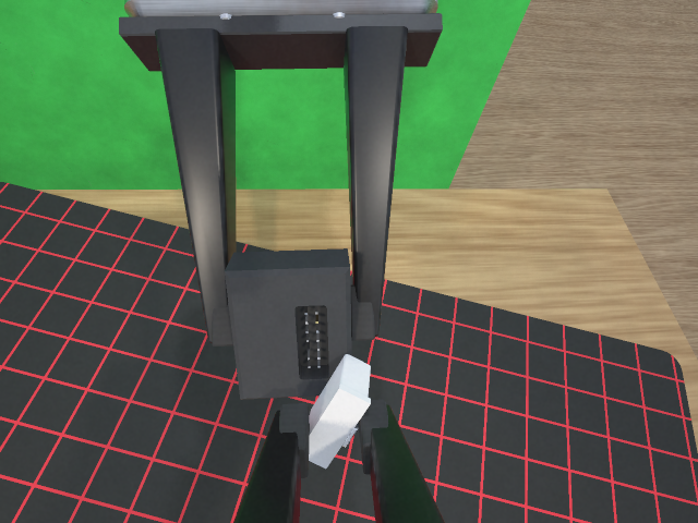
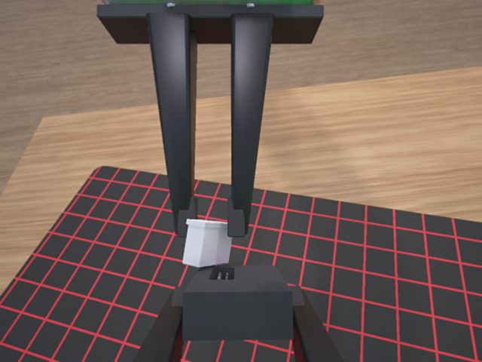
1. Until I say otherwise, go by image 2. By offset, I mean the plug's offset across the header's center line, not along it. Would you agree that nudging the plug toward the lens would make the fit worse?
No

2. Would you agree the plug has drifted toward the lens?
No

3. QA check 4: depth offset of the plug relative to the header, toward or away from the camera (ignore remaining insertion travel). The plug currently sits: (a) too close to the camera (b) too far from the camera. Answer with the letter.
b

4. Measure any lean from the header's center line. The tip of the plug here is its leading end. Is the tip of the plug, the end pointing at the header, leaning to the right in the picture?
No

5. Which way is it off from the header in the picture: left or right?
Left

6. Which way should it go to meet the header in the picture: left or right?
Right
